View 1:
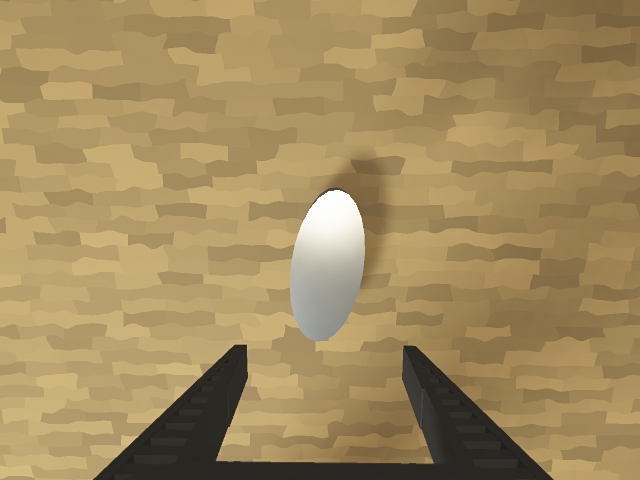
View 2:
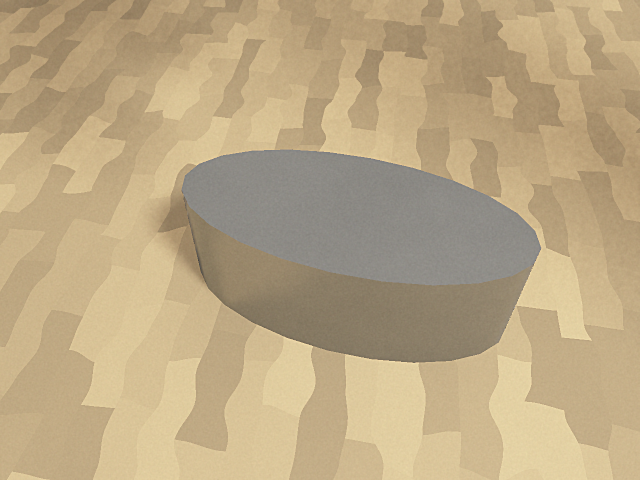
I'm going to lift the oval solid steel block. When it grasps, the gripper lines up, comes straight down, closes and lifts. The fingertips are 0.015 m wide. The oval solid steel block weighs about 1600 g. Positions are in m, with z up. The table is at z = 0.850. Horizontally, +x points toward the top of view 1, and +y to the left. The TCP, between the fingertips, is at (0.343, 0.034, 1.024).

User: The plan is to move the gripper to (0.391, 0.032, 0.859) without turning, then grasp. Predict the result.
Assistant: It slips out of the fingers as they lift.

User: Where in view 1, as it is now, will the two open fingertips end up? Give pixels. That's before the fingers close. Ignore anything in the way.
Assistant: (287, 205) and (366, 205)
